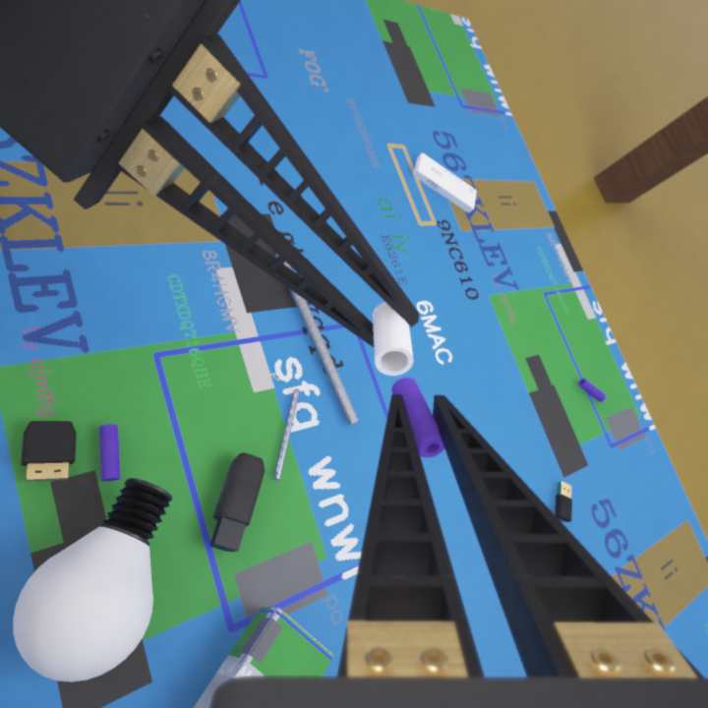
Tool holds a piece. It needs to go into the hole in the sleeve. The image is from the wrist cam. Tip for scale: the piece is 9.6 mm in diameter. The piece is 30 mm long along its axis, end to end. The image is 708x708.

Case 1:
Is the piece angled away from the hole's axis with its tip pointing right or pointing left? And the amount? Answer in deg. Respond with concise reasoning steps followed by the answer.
Tip at (403, 387)
20 mm back along its center line: (422, 426)
If it were straight, that would be at (408, 428)
The difference has a component of 14.3 px right
At about 2.98 px/mm, that's 14.3 / 2.98 = 4.8 mm
Its tail end leans asin(4.8 / 20) = 14° that way, so its tip points left
=> Left, 14°

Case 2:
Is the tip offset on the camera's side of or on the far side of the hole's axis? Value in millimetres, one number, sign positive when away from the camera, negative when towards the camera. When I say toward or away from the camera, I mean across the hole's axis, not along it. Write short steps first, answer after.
Tip at (403, 387), hole at (394, 361)
Gap along the axis ≈ 11.8 mm
Pushed straight in, it lands at (401, 365)
Its miss has a component of 4.5 px away from the camera
Scale that way ≈ 1.96 px/mm
Offset = 4.5 / 1.96 = 2.3 mm
=> 2.3

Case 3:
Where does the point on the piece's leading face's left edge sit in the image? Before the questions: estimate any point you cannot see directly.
(391, 390)

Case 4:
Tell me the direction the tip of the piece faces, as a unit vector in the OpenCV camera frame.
[-0.25, -0.63, 0.74]

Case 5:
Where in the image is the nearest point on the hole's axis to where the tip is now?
(396, 383)
